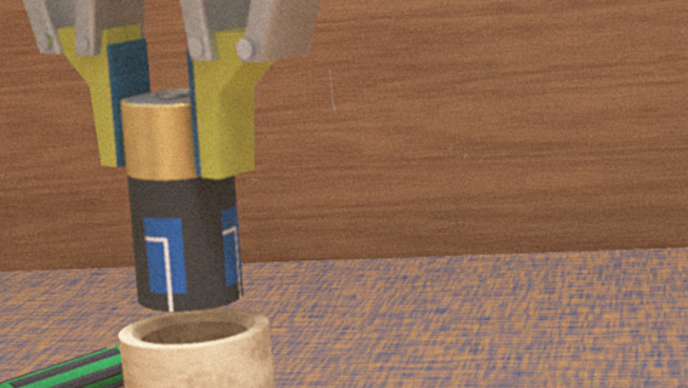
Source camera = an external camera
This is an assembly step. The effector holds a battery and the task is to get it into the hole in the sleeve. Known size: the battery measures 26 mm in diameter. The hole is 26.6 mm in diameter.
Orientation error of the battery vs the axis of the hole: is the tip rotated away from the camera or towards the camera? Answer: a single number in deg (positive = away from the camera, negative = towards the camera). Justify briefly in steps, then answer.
If it were straight, the battery would be seen about 77° from end-on
It's seen about 75° from end-on
Its top leans 77 - 75 = 2° towards the camera, so its tip points away from the camera
So: 2
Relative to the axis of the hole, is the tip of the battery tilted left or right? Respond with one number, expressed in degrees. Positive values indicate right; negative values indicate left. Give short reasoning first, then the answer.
Tip at (190, 297)
50 mm back along its center line: (174, 96)
If it were straight, that would be at (168, 96)
The difference has a component of 5.4 px right
At about 4.16 px/mm, that's 5.4 / 4.16 = 1.3 mm
Its top leans asin(1.3 / 50) = 1° that way, so its tip points left
So: -1
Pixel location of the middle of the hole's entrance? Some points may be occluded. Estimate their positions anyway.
(193, 327)
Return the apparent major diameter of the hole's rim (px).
108
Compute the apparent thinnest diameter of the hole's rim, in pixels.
27
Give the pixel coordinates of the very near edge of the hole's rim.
(194, 341)
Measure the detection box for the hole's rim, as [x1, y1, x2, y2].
[139, 313, 247, 342]
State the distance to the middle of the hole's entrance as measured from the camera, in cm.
38.6 cm
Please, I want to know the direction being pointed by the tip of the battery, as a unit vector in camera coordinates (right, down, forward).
[0.09, 0.98, 0.17]
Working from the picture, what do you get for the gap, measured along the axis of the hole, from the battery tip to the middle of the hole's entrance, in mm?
7.5
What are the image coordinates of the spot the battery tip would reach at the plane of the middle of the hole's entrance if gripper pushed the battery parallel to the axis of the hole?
(193, 327)
